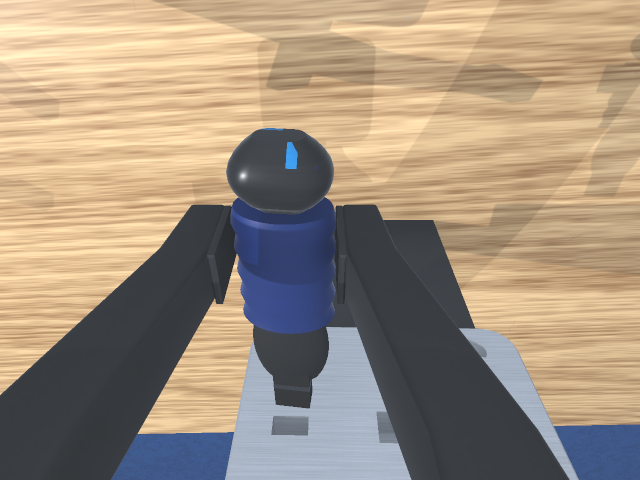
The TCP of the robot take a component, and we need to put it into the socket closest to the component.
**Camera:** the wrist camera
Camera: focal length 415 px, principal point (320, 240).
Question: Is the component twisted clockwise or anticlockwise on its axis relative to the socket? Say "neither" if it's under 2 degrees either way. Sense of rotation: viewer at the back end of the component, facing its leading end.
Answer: clockwise
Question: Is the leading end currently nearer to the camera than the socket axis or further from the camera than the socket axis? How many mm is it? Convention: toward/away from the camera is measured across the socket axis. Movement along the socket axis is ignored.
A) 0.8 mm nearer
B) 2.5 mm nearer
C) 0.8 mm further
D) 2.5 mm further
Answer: D
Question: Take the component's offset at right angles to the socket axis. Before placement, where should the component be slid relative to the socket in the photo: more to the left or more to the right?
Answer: It should be slid more to the left.
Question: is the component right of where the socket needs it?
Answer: yes
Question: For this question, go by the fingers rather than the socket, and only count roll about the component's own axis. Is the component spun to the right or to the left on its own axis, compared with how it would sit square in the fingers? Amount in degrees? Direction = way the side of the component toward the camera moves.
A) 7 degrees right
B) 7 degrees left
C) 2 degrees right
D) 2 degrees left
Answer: B
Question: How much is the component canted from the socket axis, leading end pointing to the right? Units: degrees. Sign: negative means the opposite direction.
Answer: 0
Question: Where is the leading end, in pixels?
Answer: (294, 399)
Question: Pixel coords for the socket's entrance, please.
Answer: (290, 425)
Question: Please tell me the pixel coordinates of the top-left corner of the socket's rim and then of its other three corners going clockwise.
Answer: (273, 415), (308, 416), (308, 435), (271, 434)
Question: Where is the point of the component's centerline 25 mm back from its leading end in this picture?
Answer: (291, 345)
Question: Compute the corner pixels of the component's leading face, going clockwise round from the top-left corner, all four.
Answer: (280, 390), (311, 393), (309, 408), (276, 404)
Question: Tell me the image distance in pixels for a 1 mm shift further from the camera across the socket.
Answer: 2.9
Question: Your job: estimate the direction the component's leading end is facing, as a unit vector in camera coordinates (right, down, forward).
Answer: [0.00, 0.82, 0.57]
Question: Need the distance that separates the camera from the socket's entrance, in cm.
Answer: 14.5 cm
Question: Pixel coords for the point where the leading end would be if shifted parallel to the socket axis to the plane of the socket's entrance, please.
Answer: (295, 417)
